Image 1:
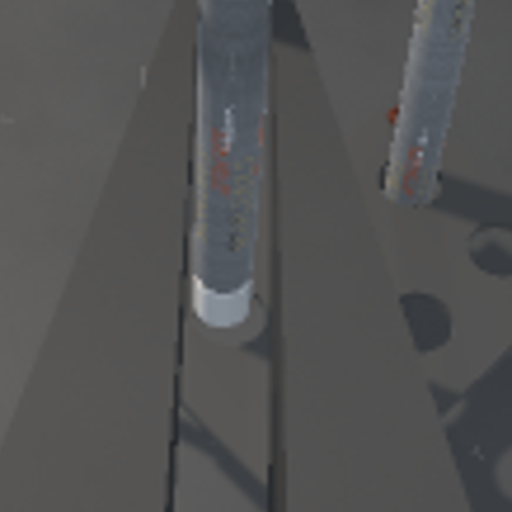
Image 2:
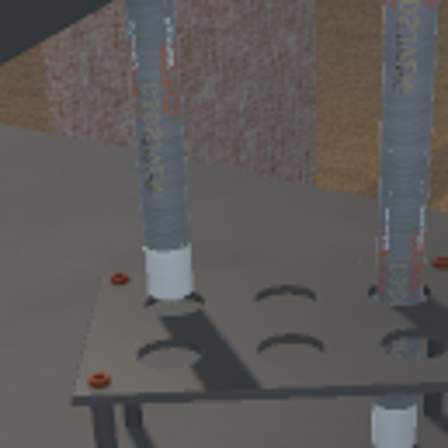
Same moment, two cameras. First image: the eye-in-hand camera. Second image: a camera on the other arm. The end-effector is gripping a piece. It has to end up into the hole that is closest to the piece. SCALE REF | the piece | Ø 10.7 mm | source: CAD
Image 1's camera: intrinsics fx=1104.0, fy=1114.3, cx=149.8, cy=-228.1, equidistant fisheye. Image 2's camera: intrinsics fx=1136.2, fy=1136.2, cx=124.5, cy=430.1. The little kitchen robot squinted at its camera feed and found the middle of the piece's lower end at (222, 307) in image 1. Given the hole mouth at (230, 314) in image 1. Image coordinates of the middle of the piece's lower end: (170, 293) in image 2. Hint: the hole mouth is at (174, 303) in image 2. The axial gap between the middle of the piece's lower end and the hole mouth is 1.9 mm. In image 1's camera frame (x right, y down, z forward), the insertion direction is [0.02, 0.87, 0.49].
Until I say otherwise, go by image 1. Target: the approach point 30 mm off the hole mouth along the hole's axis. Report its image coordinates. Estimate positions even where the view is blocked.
(235, 225)

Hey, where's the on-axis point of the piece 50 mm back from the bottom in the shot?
(229, 143)

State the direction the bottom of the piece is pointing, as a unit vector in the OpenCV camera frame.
[0.02, 0.87, 0.49]

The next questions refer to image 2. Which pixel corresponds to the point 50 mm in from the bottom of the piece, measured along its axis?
(155, 82)

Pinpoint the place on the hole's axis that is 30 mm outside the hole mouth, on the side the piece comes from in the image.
(166, 182)

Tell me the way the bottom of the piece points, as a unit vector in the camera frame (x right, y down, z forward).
[0.09, 0.86, 0.51]

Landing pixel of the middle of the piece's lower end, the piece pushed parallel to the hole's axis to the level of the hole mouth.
(171, 300)

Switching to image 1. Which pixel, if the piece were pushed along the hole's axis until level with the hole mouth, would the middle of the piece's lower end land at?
(221, 312)

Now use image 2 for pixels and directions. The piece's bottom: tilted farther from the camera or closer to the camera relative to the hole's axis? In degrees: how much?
0°
